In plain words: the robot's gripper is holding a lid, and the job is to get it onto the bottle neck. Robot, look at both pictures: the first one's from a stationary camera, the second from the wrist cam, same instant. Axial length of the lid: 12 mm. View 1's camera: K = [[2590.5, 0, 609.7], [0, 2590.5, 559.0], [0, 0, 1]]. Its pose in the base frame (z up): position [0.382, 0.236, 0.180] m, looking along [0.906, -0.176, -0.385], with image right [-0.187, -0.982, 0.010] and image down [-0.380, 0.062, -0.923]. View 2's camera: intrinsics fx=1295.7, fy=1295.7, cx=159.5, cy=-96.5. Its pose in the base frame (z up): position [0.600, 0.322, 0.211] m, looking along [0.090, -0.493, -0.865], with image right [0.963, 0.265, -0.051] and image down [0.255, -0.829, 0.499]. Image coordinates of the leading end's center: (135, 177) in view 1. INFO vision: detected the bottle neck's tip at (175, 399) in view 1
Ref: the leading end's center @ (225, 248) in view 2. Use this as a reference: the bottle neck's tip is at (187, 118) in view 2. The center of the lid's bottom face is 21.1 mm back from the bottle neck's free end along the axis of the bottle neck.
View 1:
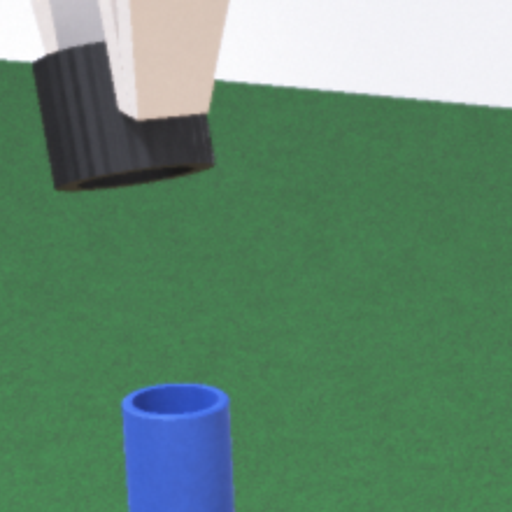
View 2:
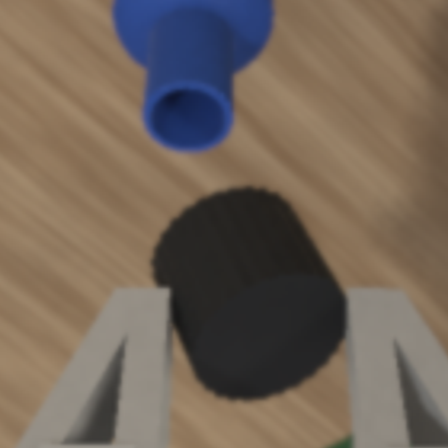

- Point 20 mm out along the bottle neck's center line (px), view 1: (164, 197)
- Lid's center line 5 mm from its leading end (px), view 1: (126, 124)
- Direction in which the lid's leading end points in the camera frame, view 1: [0.16, 0.98, 0.07]
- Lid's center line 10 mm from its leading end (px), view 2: (264, 323)
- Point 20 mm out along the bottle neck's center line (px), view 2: (181, 249)
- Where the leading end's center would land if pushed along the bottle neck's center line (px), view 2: (227, 110)
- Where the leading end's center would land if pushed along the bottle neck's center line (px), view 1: (148, 388)
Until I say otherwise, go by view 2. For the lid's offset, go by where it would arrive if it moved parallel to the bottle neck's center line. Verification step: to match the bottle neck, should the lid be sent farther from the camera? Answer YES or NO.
YES
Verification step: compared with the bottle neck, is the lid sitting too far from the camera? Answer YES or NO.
NO
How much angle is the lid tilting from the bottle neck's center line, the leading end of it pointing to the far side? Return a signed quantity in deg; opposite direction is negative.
1
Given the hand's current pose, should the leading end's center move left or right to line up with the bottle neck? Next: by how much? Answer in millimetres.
Left, 4.3 mm
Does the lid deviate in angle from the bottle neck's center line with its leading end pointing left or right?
Left
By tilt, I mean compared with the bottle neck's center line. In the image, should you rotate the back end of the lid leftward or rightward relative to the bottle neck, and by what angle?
Leftward, 21°
